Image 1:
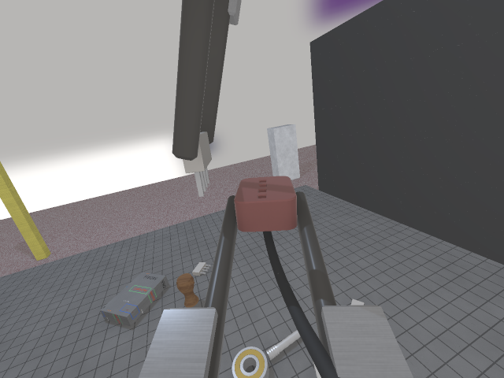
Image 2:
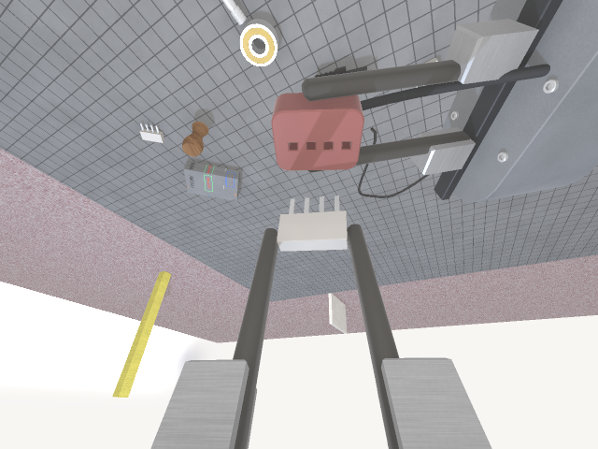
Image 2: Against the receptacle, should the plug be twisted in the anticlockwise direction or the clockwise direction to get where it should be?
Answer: clockwise
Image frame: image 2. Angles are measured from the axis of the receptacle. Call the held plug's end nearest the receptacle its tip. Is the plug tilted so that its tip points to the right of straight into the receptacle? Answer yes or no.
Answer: yes
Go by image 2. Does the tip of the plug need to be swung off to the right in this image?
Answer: No.
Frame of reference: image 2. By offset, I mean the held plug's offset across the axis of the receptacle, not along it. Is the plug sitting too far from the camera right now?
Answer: Yes
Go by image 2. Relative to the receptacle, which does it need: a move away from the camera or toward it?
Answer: toward
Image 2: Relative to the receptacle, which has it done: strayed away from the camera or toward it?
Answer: away
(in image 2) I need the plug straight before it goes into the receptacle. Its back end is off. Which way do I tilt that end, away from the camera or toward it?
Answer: Toward the camera.
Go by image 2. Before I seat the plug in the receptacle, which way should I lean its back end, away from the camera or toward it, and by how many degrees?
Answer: Toward the camera, by 2 degrees.
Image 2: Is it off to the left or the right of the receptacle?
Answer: left
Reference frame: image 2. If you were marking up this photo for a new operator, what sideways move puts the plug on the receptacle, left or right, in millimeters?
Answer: Right, 2.7 mm
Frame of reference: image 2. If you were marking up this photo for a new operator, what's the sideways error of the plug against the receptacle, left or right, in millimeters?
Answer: Left, 2.7 mm
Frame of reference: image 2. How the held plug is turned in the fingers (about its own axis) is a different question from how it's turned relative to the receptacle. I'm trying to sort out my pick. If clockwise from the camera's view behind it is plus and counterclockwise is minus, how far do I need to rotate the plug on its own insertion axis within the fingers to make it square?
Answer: 5°
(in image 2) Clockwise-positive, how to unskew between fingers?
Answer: +5°
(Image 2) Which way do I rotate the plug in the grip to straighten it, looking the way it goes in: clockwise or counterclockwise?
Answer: clockwise
